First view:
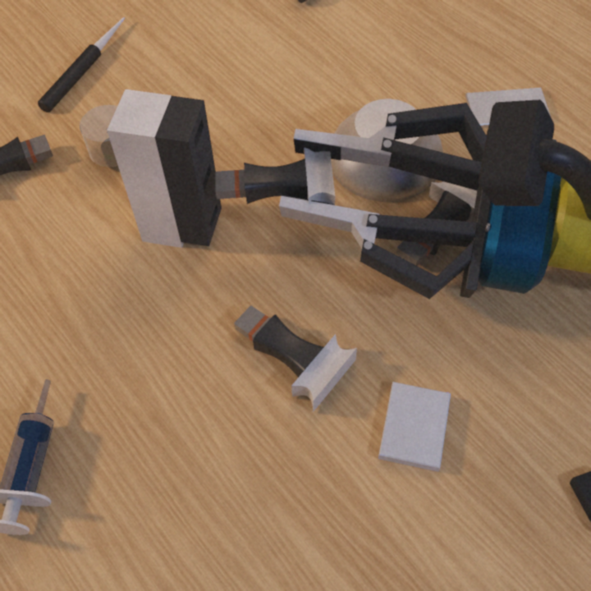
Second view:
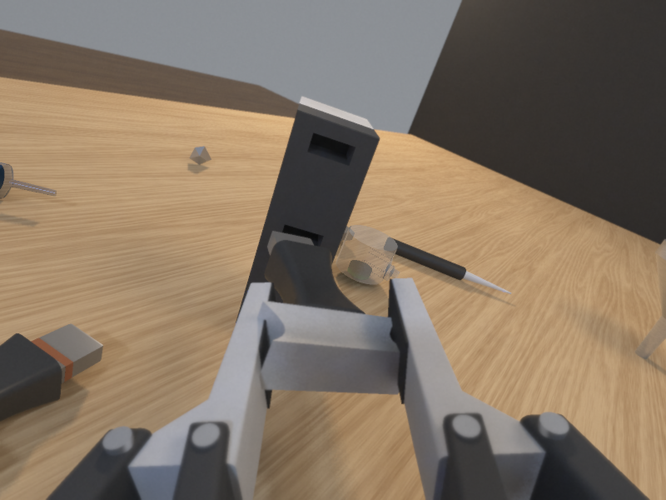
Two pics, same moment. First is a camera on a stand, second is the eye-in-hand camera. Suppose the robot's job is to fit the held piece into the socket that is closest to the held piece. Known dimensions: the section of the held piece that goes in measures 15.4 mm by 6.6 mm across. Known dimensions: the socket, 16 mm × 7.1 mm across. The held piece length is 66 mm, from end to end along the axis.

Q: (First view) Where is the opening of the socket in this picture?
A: (207, 177)
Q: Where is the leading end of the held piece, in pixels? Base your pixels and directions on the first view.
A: (216, 185)
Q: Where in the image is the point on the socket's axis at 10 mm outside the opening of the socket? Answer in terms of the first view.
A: (223, 179)
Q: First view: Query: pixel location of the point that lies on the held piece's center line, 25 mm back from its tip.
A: (259, 182)
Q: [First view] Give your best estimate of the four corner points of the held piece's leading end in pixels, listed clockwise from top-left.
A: (215, 172), (216, 179), (216, 198), (215, 191)
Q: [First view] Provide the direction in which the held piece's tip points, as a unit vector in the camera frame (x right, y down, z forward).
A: [-1.00, 0.07, -0.01]
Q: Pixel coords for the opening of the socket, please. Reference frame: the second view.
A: (301, 238)
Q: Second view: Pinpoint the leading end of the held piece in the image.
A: (288, 241)
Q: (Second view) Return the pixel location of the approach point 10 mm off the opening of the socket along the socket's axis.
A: (300, 249)
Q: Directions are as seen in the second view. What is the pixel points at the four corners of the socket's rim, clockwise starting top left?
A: (284, 224), (323, 236), (318, 251), (279, 240)
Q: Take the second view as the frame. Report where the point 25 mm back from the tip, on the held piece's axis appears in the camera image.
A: (303, 278)
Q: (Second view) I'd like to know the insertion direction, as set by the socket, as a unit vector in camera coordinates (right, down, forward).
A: [-0.03, -0.44, 0.90]
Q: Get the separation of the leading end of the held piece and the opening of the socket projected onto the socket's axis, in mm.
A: 6.6
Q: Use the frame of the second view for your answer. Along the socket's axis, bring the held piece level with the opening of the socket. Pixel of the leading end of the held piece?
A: (289, 234)
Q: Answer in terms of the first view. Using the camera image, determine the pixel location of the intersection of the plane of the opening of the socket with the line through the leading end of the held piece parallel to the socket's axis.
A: (204, 183)
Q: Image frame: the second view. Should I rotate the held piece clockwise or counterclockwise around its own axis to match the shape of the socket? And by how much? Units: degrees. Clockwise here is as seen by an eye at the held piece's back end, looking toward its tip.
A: 2 degrees counterclockwise
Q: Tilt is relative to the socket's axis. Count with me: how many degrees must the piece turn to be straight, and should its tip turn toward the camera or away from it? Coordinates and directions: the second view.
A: 3 degrees, away from the camera.
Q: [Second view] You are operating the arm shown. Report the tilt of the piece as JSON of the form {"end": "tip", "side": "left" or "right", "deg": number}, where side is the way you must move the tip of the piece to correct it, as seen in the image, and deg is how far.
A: {"end": "tip", "side": "right", "deg": 15}
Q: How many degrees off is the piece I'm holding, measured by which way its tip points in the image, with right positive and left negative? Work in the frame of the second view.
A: -15°
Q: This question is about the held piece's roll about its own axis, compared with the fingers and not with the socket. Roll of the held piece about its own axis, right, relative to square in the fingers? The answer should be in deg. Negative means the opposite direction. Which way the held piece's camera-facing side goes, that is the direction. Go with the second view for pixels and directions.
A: 23
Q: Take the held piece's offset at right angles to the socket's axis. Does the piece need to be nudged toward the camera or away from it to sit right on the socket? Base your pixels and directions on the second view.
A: Away from it
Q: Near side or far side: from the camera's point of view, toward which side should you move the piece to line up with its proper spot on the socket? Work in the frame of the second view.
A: Far side
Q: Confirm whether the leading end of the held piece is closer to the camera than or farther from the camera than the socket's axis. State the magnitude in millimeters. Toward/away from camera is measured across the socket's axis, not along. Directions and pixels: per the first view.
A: 3.0 mm closer
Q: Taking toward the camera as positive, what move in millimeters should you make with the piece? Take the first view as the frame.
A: -3.0 mm
